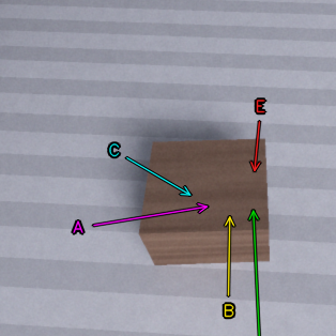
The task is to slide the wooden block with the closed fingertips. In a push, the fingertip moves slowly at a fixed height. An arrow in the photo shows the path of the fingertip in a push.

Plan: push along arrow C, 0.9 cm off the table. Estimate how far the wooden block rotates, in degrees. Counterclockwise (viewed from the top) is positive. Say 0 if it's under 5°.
-10
